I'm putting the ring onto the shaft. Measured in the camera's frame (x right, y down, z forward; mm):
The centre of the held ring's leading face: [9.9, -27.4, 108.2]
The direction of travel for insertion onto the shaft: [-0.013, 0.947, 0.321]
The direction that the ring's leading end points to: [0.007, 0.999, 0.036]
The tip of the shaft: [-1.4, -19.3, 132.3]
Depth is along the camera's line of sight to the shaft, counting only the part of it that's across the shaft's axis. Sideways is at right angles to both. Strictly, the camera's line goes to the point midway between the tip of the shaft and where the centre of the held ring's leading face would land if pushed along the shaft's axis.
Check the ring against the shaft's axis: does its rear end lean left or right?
left
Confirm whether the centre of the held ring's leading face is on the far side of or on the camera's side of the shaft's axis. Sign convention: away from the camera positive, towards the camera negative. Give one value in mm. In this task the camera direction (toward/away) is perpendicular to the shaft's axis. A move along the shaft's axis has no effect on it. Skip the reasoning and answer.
-19.8
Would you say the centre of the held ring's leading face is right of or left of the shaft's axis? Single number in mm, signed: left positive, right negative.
-11.9
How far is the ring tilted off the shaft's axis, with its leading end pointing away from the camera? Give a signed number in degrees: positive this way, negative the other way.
-17
